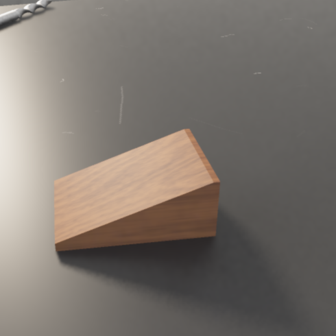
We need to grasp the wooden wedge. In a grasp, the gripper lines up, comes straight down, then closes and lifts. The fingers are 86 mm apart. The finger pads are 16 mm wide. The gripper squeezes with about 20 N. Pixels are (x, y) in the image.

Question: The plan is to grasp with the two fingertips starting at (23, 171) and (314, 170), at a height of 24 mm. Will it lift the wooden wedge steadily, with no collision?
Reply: No
